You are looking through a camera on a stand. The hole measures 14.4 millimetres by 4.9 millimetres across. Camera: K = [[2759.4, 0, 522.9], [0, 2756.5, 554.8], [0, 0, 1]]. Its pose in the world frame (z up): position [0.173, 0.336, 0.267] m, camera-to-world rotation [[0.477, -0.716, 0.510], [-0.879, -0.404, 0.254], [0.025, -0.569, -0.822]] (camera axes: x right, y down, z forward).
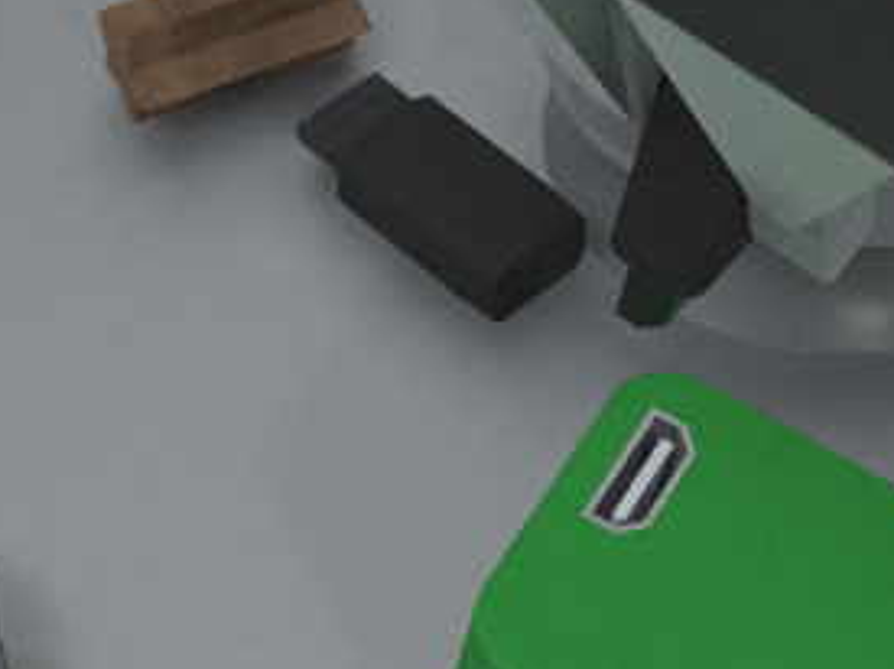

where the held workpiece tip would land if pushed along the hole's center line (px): (612, 458)
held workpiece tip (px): (674, 281)
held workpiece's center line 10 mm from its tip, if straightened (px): (697, 217)

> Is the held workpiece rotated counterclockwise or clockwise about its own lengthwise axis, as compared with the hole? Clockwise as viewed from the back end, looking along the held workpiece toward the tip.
clockwise

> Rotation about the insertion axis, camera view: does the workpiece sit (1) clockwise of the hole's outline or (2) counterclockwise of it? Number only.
1
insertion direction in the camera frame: [-0.16, 0.50, 0.85]
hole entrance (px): (644, 475)

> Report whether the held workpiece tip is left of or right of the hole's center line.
left

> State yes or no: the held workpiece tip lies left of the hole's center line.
yes

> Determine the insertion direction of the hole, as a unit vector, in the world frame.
[0.00, 0.16, -0.99]
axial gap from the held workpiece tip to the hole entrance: 31 mm

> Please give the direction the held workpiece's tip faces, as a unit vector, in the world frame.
[0.00, 0.16, -0.99]
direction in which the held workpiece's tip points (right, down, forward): [-0.16, 0.50, 0.85]

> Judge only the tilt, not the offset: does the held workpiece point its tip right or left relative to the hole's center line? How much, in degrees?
0 degrees
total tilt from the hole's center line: 0 degrees
